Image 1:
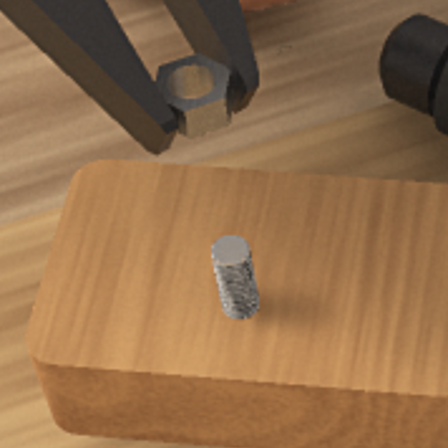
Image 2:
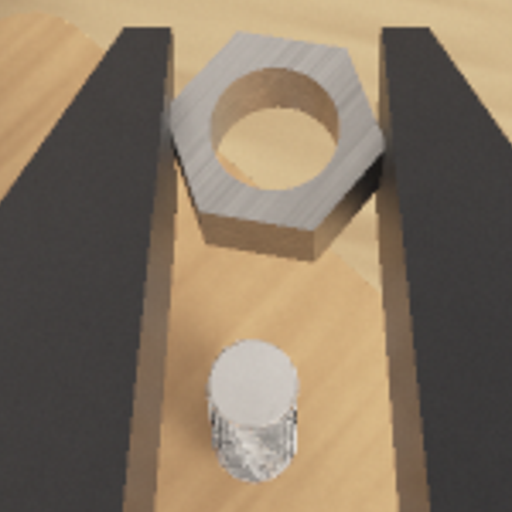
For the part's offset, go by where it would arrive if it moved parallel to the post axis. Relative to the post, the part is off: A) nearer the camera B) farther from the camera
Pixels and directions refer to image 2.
B
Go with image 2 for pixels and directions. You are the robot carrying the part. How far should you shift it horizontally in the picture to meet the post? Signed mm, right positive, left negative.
-1.6 mm
